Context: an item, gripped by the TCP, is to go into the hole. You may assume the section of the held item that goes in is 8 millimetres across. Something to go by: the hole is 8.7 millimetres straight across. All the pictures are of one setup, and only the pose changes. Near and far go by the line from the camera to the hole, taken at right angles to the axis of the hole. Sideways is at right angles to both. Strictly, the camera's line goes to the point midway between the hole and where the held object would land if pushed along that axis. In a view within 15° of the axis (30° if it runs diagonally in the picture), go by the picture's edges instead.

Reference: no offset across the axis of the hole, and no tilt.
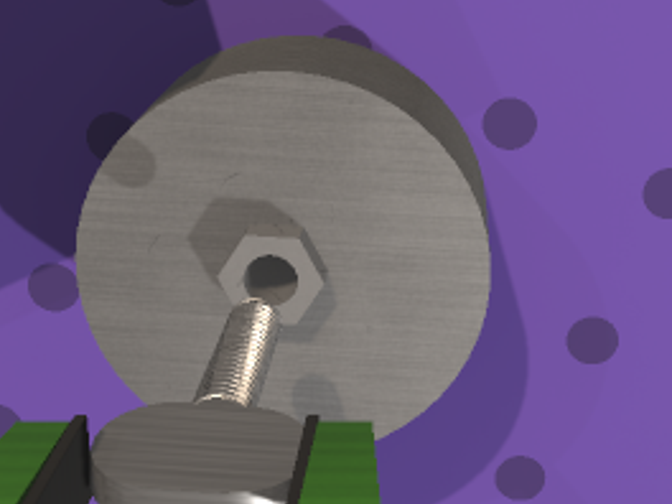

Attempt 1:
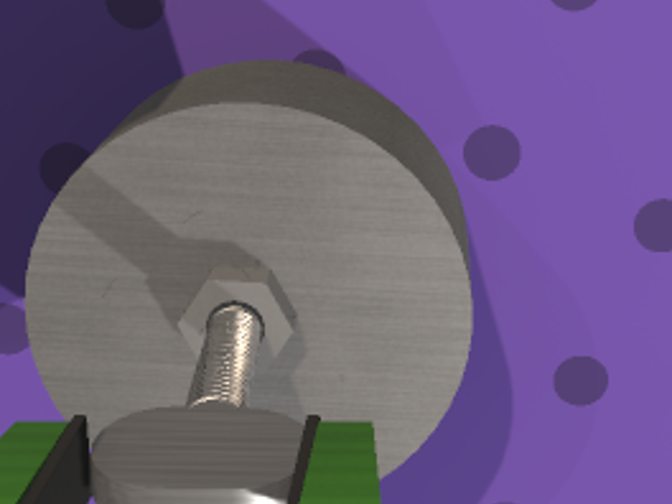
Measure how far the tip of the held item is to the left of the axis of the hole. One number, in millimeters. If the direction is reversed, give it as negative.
-0.1
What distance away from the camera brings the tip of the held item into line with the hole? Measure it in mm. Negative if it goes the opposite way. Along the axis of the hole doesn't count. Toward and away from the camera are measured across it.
-0.1
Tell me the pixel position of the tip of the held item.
(235, 330)
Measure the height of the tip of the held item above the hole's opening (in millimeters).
0.4

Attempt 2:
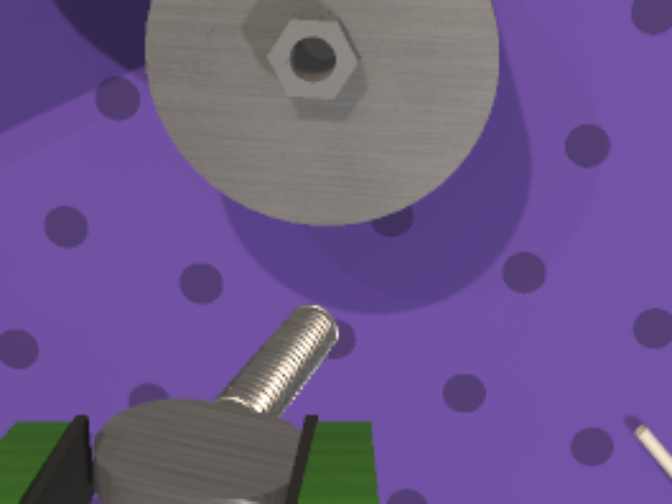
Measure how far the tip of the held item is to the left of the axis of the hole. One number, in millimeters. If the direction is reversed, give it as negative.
-15.5
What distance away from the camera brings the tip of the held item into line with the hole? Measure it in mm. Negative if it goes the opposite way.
-23.6
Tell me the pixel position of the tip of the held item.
(313, 328)
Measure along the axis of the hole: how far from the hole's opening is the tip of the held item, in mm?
Hard to tell when looking along the axis: roughly 46 to 68 mm. A look from the side would settle it.

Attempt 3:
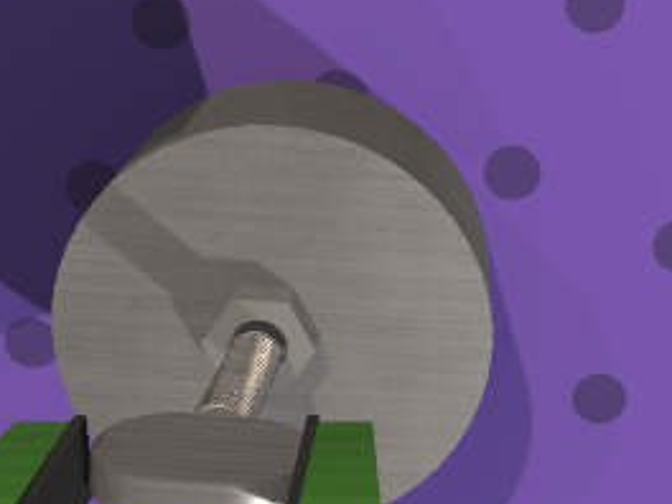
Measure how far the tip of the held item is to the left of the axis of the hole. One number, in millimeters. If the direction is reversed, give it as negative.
-0.1
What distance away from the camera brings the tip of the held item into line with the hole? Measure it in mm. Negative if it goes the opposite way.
-0.2
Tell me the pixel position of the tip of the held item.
(255, 356)
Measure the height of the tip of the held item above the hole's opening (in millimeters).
2.4

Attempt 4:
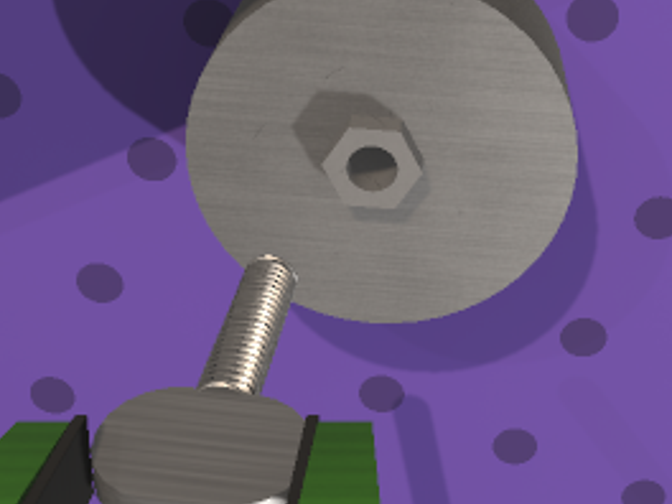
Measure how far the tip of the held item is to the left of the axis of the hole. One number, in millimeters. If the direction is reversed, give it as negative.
11.6
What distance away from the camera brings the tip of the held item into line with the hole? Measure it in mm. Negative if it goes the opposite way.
-4.1
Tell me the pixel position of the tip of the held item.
(271, 276)
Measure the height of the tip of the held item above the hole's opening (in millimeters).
30.2

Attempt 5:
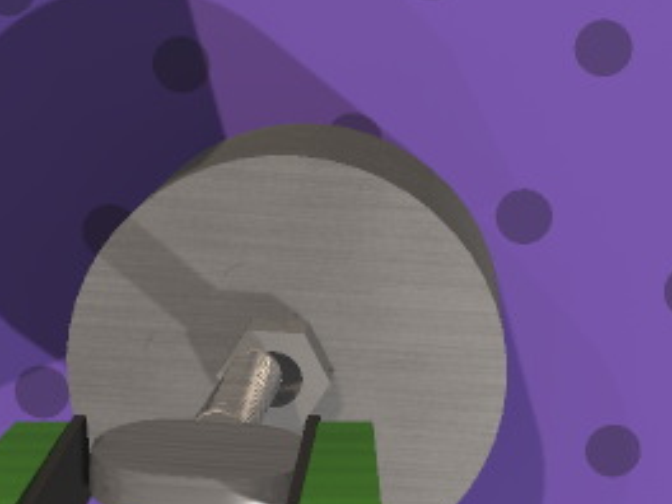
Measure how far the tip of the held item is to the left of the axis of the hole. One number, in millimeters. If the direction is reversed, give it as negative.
2.7
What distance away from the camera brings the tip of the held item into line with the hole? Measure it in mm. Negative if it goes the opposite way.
0.7
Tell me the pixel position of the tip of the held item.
(255, 375)
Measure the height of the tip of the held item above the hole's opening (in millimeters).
2.3

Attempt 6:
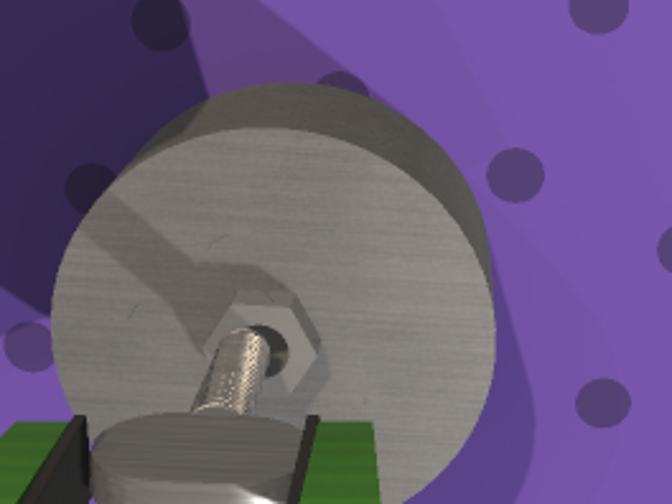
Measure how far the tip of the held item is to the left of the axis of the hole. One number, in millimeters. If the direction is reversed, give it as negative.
2.1
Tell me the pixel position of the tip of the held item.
(244, 353)
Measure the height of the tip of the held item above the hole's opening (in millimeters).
0.7
